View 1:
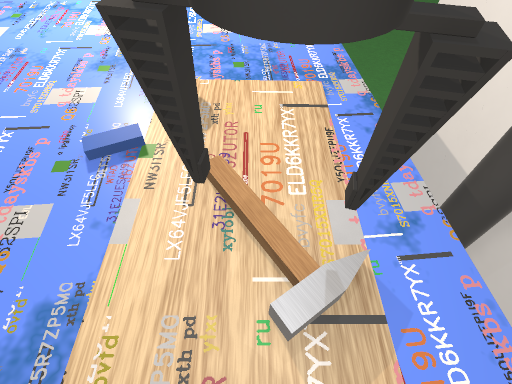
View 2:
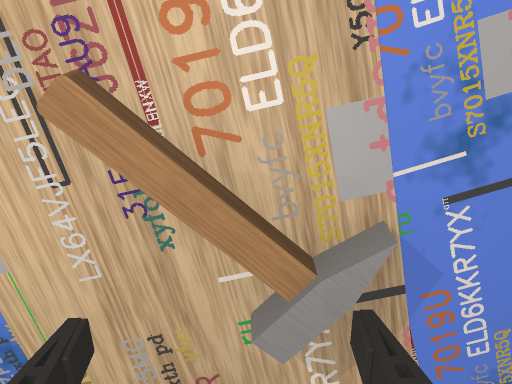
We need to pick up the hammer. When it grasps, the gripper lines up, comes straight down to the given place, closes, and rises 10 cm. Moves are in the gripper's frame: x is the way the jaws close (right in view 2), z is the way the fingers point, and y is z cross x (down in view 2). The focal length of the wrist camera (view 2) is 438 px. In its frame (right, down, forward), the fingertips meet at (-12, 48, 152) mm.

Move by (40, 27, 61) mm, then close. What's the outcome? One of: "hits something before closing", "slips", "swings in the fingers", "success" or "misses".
success

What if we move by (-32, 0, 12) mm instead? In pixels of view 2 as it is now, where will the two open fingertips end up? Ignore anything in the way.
(14, 313) and (257, 306)
